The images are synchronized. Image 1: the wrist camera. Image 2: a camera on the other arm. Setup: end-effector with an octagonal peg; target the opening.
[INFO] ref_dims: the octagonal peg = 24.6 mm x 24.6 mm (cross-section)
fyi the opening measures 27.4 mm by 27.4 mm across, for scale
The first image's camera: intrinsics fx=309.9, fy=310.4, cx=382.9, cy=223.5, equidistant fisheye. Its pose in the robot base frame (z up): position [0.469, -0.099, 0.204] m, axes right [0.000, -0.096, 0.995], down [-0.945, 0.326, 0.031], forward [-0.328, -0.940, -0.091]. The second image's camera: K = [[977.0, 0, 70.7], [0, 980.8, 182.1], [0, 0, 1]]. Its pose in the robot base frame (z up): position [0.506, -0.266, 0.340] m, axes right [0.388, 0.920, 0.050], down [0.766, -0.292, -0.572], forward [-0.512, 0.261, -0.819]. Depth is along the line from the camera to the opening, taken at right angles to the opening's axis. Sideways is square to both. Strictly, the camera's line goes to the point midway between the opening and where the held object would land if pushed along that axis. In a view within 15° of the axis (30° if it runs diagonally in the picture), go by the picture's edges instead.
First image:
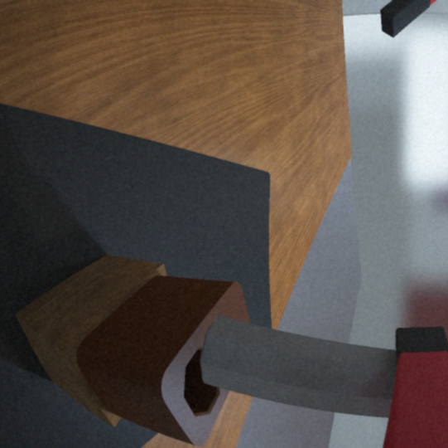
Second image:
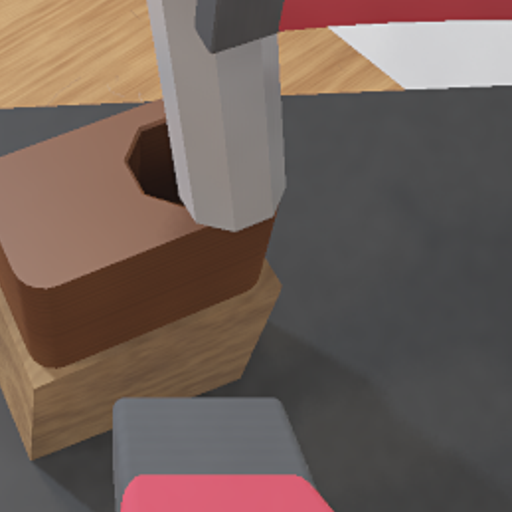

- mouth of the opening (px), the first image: (203, 382)
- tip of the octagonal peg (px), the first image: (212, 349)
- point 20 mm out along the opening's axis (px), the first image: (245, 390)
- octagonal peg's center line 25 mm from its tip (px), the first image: (279, 366)
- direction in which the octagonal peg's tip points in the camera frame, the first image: [-0.97, -0.20, -0.14]
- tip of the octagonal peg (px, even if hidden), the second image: (232, 194)
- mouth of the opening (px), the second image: (180, 159)
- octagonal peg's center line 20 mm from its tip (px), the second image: (226, 137)
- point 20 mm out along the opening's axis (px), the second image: (185, 115)
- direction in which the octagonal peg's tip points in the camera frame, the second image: [0.19, 0.68, 0.71]
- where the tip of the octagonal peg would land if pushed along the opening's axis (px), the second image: (227, 222)
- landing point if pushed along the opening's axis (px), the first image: (182, 343)

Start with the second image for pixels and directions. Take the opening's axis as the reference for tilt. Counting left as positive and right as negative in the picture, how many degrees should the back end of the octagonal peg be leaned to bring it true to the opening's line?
-11°

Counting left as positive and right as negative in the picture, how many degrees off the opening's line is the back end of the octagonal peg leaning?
11°

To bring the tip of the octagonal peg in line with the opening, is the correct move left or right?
left

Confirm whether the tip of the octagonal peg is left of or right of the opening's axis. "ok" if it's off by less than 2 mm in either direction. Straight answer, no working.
right

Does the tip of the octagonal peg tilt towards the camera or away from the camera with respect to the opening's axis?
towards

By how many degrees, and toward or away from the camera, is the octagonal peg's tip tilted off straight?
9 degrees, toward the camera.

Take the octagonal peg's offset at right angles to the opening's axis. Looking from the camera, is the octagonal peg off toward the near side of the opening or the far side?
Near side

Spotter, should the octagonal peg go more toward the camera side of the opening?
No
